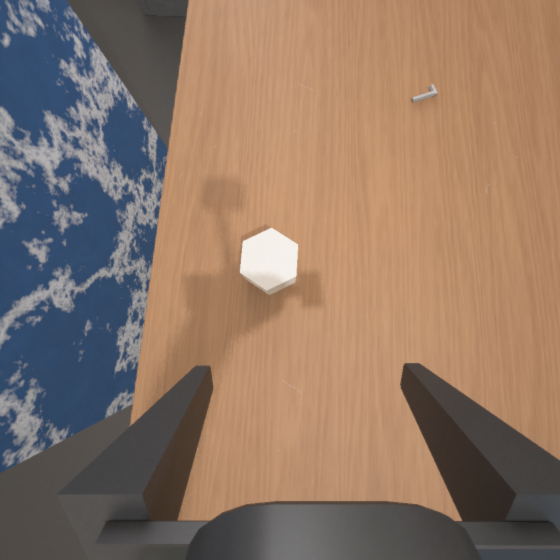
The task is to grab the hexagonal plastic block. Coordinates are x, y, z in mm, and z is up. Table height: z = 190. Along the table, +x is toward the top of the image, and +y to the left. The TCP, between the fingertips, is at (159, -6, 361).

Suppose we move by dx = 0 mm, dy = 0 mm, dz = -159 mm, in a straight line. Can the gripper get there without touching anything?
Yes

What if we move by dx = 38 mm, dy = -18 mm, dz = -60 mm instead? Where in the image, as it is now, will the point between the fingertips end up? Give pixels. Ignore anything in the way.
(322, 309)

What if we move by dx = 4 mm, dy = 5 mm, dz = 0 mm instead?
(297, 367)

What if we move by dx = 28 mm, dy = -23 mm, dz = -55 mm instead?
(331, 322)

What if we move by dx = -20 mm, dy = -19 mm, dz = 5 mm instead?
(345, 419)
